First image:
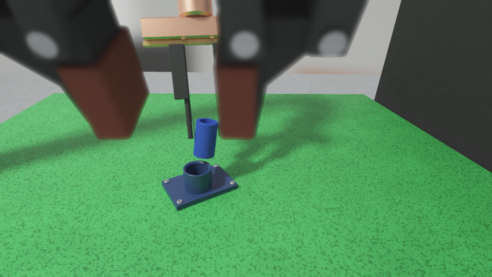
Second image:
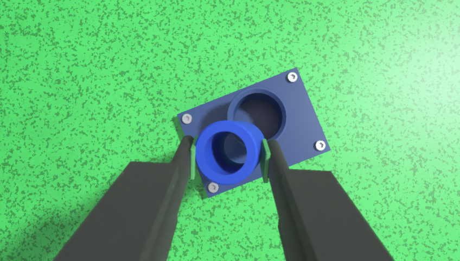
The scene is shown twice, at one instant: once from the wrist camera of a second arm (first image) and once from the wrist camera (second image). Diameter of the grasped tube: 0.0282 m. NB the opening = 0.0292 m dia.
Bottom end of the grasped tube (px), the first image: x=203, y=154
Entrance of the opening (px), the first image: x=197, y=167
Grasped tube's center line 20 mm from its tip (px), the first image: x=205, y=140
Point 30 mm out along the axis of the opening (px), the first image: x=196, y=147
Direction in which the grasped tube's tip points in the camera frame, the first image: [-0.15, 0.93, 0.34]
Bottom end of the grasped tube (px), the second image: x=240, y=146
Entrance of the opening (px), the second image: x=257, y=116
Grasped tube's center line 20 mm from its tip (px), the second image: x=234, y=148
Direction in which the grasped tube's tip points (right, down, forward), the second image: [0.17, -0.02, 0.98]
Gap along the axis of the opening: 8.9 mm
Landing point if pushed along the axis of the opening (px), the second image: x=240, y=146
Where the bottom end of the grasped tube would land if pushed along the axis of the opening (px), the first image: x=204, y=160
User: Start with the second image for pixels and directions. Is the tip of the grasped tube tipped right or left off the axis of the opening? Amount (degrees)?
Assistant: 8° right
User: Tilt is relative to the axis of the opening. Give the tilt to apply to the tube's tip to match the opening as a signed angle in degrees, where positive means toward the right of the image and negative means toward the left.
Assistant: -8°
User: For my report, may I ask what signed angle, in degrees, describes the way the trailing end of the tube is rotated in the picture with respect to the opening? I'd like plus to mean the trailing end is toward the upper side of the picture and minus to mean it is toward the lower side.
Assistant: -5°
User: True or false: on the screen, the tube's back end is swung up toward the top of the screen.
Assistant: False
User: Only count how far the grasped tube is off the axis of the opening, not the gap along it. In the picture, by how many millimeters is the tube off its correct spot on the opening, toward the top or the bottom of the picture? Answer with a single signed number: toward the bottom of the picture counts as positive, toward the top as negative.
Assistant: +17.4 mm
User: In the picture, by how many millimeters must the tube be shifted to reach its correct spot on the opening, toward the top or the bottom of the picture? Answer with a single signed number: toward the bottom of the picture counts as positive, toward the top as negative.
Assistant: -17.4 mm
